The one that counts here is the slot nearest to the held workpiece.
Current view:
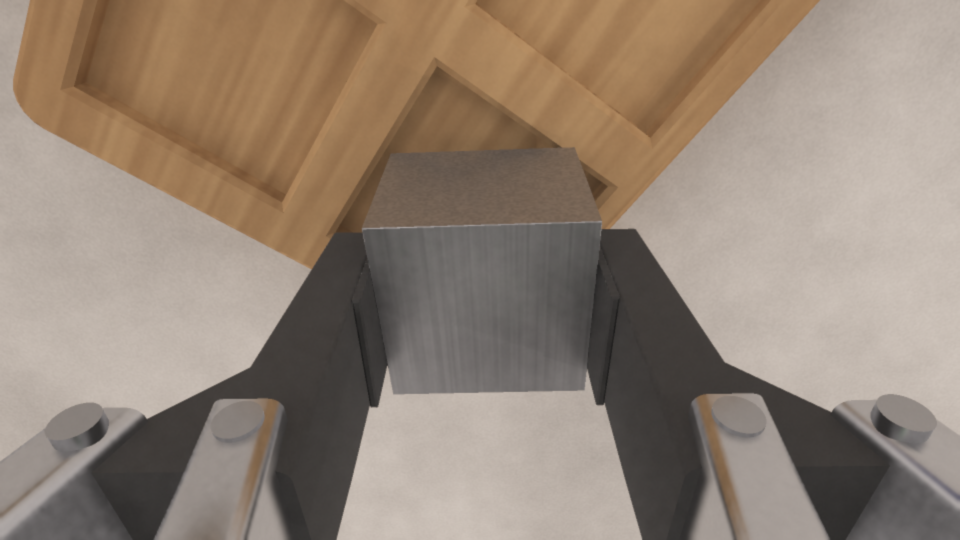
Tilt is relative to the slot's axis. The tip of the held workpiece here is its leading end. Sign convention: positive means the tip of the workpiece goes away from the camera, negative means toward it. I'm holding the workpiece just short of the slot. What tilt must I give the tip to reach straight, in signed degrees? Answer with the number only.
2

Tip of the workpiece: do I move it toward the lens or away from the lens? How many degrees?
Away from the lens, 2°

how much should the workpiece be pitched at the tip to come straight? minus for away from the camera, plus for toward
-2°

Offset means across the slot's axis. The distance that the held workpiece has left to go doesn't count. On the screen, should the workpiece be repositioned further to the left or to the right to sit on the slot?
It should be repositioned further to the left.

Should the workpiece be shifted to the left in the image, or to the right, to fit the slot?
It should be shifted to the left.

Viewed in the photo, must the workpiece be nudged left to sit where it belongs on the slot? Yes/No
Yes

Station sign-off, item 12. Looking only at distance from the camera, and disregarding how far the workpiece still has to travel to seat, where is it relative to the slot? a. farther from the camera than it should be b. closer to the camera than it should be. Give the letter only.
a
